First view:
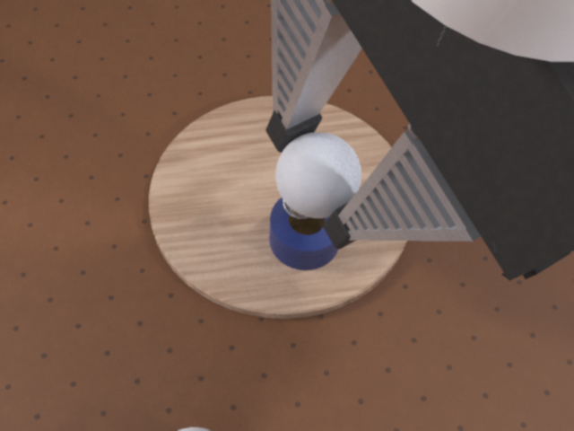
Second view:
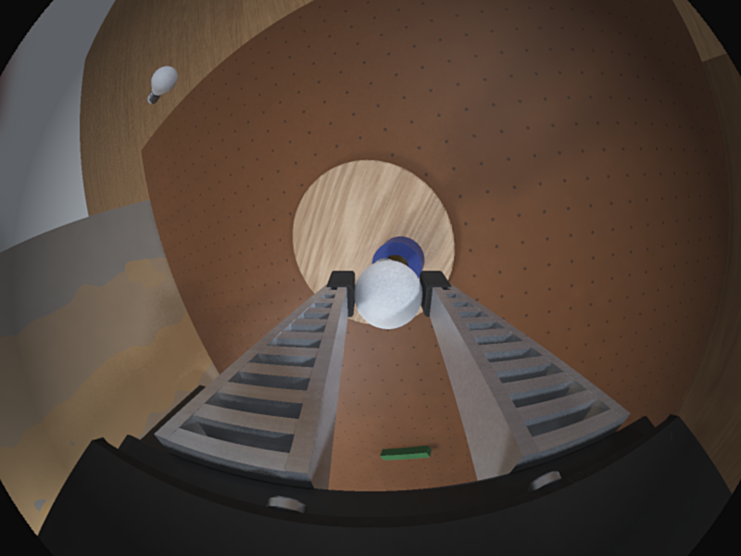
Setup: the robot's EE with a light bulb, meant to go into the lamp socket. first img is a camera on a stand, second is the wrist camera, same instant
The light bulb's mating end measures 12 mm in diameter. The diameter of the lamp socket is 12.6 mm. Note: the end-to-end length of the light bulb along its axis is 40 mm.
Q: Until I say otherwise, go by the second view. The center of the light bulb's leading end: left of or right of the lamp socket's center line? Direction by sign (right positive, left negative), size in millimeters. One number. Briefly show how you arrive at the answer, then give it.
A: Leading end at (384, 269), lamp socket at (396, 266)
Gap along the axis ≈ 4.6 mm
Pushed straight in, it lands at (387, 266)
Its miss has a component of 9.1 px left
Scale that way ≈ 1.98 px/mm
Offset = 9.1 / 1.98 = 4.6 mm
So: -4.6
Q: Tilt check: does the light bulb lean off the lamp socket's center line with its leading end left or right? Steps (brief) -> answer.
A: Leading end at (384, 269)
30 mm back along its center line: (388, 297)
If it were straight, that would be at (363, 295)
The difference has a component of 24.2 px right
At about 2.56 px/mm, that's 24.2 / 2.56 = 9.5 mm
Its back end leans asin(9.5 / 30) = 18° that way, so its leading end points left
So: Left
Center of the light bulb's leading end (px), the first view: (299, 202)
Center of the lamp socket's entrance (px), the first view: (306, 219)
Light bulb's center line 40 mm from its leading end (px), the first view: (328, 160)
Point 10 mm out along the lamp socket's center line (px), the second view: (391, 273)
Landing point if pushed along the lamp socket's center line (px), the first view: (298, 210)
